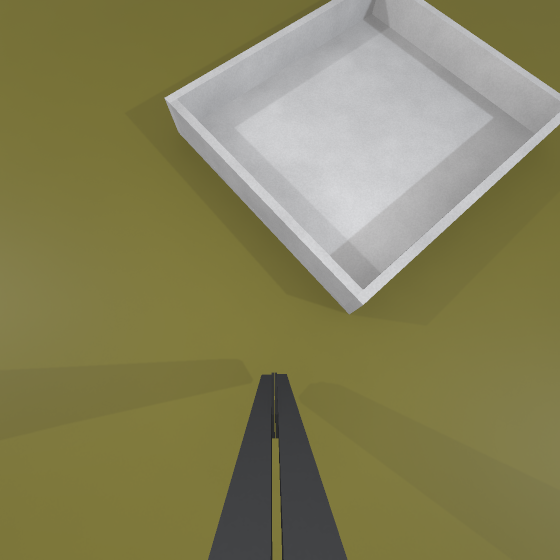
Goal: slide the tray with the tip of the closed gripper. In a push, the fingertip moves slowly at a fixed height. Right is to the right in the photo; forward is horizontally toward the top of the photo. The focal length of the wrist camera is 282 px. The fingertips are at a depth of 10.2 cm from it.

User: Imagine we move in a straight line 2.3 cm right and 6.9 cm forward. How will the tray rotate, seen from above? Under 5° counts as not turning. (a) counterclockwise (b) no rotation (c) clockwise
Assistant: b

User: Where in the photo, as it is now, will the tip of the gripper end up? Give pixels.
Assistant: (328, 214)

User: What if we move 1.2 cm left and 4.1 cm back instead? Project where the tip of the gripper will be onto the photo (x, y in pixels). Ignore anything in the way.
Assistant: (237, 518)

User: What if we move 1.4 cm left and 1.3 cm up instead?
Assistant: (229, 384)
